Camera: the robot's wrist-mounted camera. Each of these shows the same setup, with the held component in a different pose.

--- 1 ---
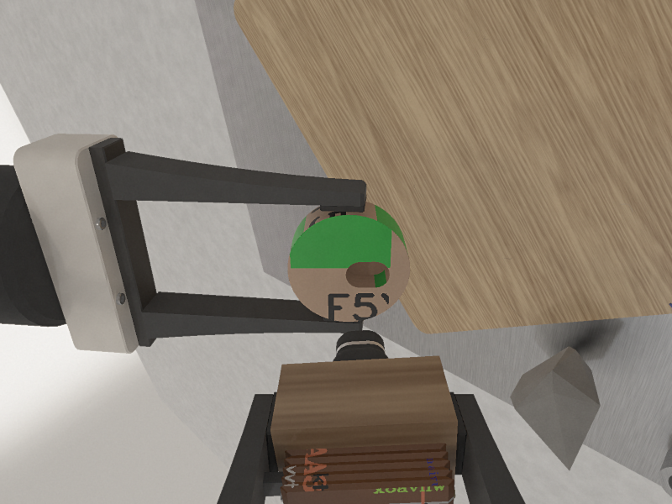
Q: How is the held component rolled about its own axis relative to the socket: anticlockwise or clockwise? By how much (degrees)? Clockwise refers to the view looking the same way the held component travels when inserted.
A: anticlockwise, 4 degrees
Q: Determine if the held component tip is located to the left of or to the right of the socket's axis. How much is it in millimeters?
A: left, 4.5 mm
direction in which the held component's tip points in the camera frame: [0.01, -0.46, 0.89]
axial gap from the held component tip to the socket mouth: 26.1 mm

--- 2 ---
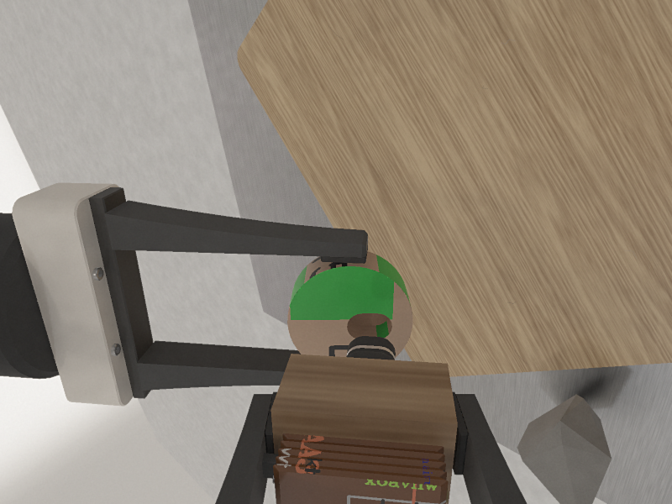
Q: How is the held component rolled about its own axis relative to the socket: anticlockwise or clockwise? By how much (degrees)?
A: 0 degrees
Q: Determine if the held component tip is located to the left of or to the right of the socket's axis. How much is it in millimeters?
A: 0.0 mm
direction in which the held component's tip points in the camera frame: [0.12, -0.38, 0.92]
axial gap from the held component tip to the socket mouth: 13.9 mm

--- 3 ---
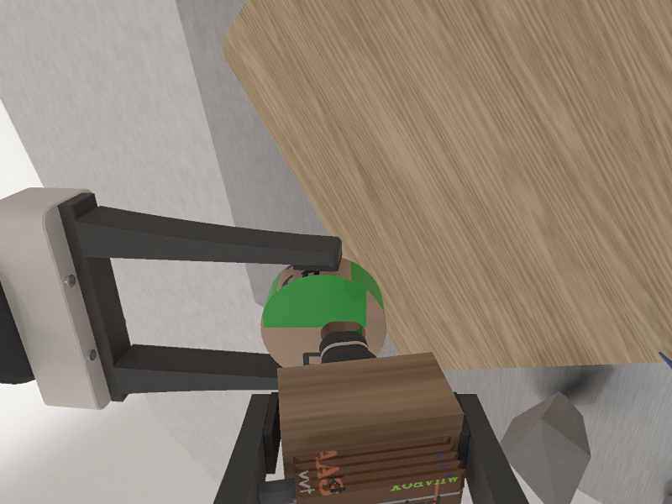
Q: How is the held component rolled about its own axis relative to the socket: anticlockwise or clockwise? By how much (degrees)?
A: 0 degrees
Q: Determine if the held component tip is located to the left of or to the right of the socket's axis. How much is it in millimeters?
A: left, 0.4 mm
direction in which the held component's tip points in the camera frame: [-0.15, -0.45, 0.88]
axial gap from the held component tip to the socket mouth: 12.2 mm

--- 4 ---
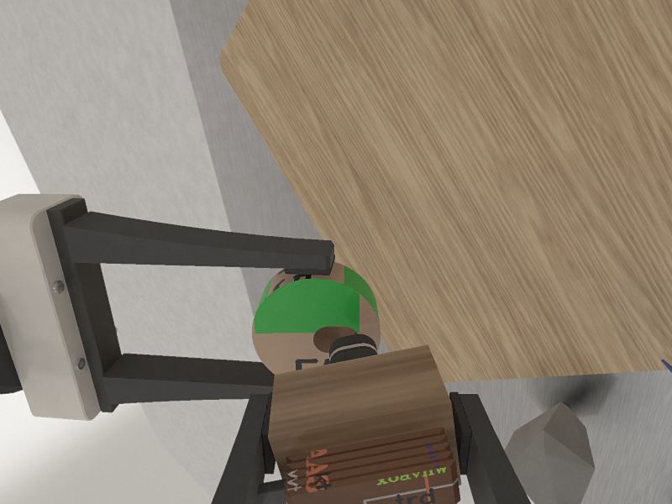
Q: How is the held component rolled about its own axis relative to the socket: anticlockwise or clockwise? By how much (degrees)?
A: anticlockwise, 10 degrees
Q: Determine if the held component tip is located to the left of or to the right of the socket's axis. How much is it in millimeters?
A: right, 5.6 mm
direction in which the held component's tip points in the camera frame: [-0.05, -0.39, 0.92]
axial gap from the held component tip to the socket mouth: 7.8 mm

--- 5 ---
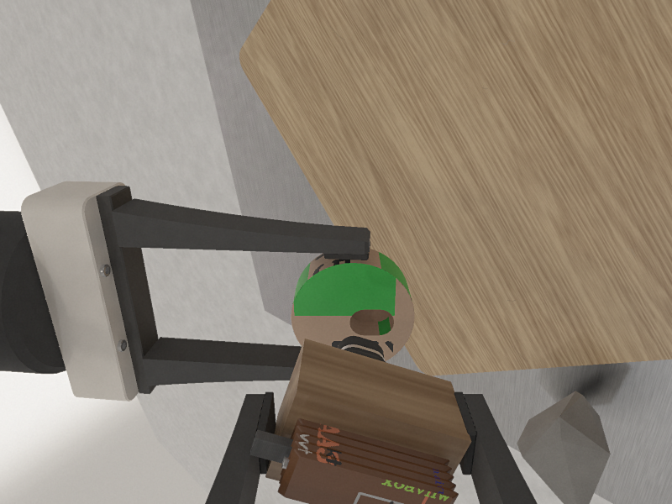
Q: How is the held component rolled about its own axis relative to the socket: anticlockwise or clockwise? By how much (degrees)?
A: clockwise, 19 degrees
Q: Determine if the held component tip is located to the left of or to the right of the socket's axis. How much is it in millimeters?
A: left, 5.0 mm
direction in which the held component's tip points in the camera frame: [0.02, -0.36, 0.93]
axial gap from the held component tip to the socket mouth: 17.0 mm

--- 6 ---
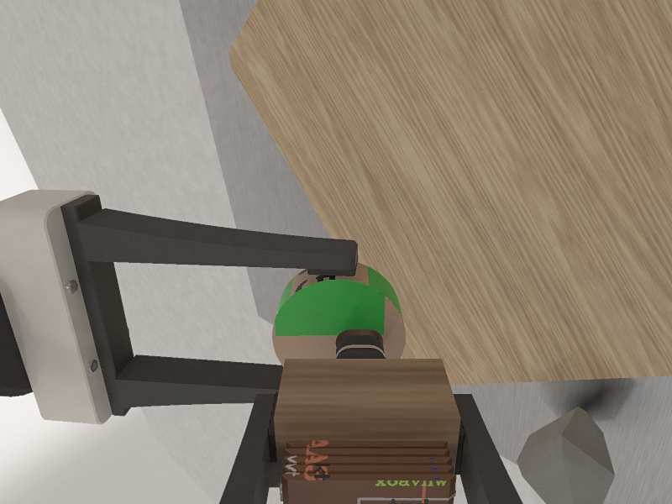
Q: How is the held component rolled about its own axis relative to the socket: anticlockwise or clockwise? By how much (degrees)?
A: 0 degrees
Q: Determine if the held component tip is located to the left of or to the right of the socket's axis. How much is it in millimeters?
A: 0.0 mm
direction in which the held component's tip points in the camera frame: [0.01, -0.39, 0.92]
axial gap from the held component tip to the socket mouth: 2.6 mm

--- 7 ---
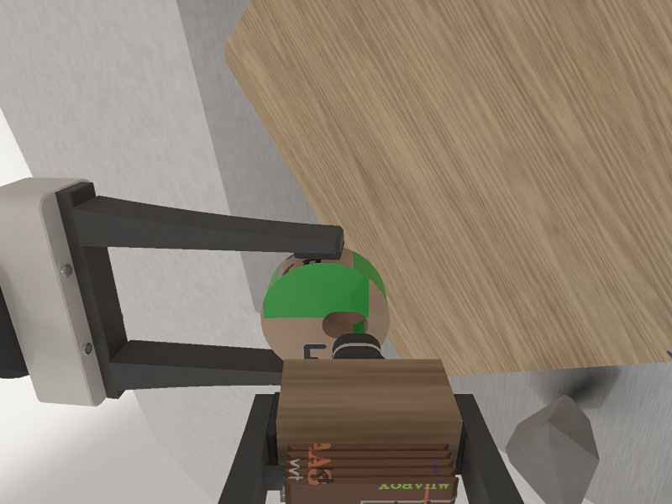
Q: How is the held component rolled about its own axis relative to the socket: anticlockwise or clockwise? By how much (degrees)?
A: clockwise, 1 degree
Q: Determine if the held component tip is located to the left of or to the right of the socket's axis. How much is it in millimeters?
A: right, 3.7 mm
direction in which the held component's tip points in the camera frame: [-0.02, -0.42, 0.91]
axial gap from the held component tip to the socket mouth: 9.6 mm

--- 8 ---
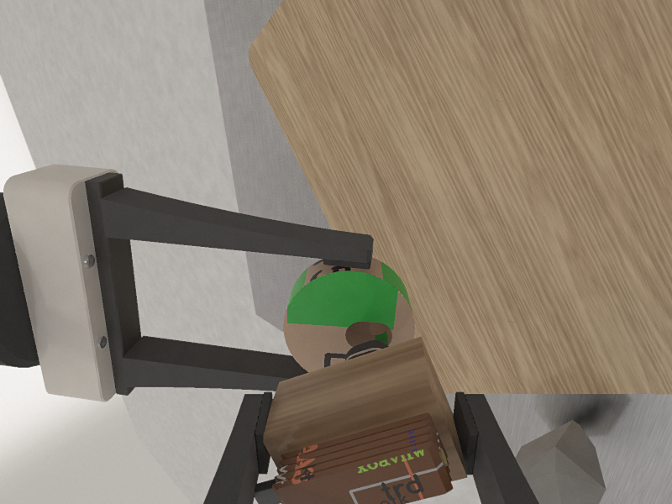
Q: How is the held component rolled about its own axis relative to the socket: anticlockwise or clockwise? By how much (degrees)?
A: anticlockwise, 26 degrees
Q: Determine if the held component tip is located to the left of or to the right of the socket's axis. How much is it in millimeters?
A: left, 0.4 mm
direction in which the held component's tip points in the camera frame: [0.10, -0.30, 0.95]
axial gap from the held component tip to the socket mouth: 6.1 mm
